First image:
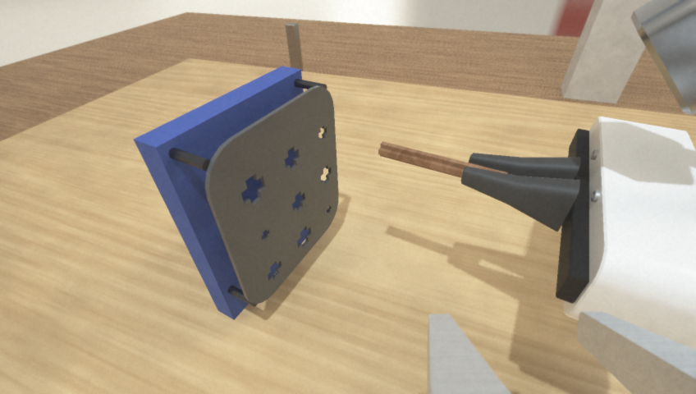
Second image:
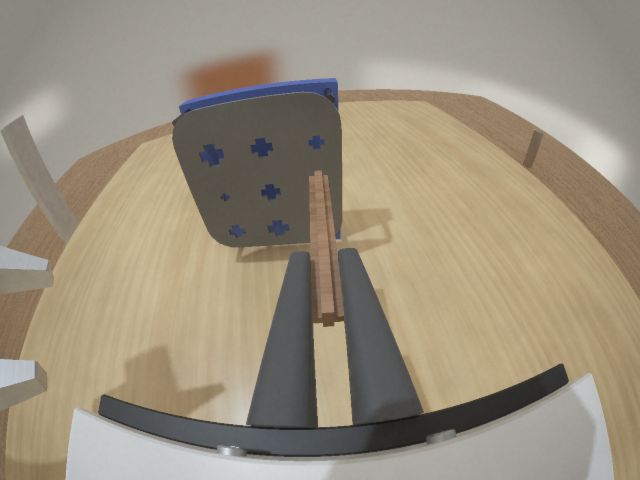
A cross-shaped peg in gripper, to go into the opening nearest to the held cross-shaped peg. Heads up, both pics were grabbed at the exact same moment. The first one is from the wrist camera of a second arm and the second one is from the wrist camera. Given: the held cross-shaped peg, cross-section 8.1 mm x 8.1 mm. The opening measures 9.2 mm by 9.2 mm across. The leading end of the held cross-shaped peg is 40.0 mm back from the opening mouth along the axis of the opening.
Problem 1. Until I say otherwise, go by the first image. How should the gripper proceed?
It's lined up and straight, so push it straight in.
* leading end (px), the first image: (381, 148)
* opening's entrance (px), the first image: (322, 133)
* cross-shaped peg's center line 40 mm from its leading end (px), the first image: (450, 166)
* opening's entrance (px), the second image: (316, 143)
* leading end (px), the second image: (318, 178)
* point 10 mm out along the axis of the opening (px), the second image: (317, 150)
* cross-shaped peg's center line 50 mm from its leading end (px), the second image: (324, 267)
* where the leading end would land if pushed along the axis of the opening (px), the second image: (316, 142)
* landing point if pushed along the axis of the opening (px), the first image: (322, 133)
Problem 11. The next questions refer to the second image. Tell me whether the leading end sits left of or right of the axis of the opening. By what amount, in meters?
left, 0.0002 m
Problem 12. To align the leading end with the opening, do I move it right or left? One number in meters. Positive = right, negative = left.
0.0002
